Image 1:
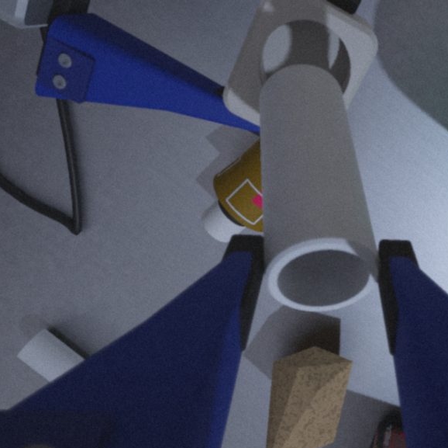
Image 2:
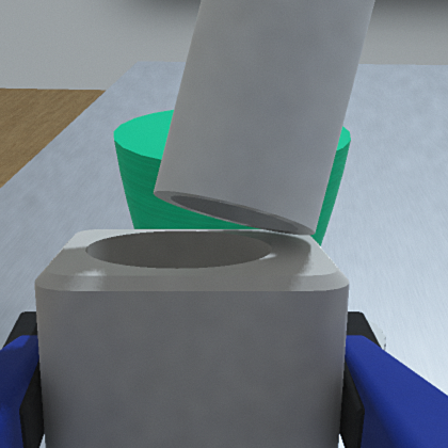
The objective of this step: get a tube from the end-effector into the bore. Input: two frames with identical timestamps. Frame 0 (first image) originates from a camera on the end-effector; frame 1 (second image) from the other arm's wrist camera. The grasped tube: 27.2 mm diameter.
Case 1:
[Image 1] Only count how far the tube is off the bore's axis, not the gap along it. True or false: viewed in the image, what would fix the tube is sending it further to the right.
True
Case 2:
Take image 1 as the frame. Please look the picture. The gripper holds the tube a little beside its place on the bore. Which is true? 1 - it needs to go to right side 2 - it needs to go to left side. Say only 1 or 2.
1
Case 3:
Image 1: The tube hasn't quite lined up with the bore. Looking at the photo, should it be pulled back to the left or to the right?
It should be pulled back to the right.
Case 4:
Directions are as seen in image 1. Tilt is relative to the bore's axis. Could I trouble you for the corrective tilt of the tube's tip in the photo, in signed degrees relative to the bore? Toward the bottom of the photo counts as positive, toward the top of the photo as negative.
+19°
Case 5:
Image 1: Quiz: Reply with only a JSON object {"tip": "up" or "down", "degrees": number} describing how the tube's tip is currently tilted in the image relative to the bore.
{"tip": "up", "degrees": 19}
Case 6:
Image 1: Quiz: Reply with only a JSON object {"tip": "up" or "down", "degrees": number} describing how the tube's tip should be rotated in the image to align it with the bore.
{"tip": "down", "degrees": 19}
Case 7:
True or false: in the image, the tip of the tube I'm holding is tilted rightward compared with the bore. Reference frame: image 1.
False
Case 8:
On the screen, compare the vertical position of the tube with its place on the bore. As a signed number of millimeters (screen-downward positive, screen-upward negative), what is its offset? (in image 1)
+9.5 mm
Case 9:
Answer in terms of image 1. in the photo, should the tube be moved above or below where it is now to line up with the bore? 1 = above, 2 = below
1
